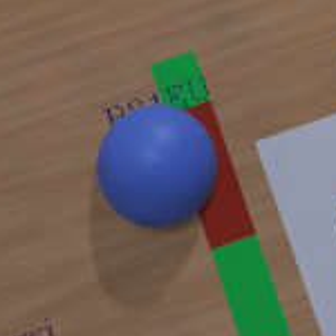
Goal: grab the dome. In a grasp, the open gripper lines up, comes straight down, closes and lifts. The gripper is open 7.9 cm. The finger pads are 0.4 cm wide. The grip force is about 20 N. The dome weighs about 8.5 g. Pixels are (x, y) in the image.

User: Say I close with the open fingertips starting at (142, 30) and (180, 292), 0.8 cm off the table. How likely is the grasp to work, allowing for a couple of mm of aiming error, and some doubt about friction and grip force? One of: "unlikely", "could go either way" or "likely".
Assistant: could go either way
